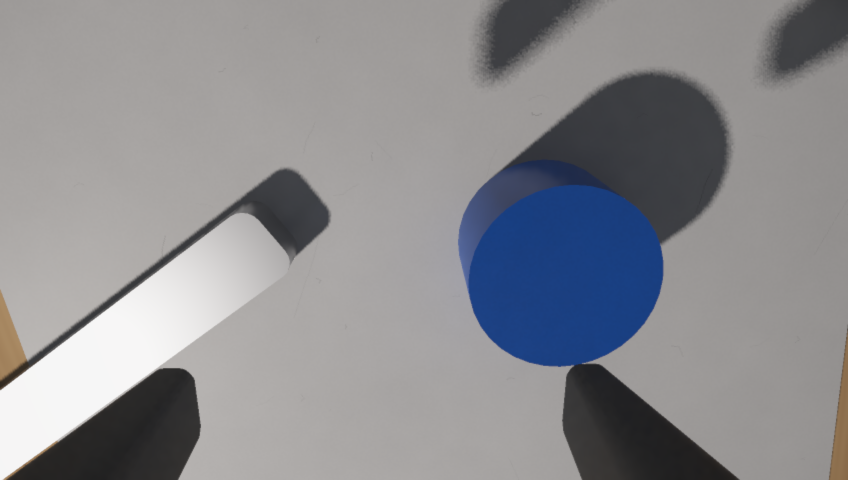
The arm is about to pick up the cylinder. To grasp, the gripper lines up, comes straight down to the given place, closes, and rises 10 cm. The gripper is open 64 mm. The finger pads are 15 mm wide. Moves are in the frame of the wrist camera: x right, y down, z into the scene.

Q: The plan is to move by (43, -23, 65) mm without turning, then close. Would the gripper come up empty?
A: No
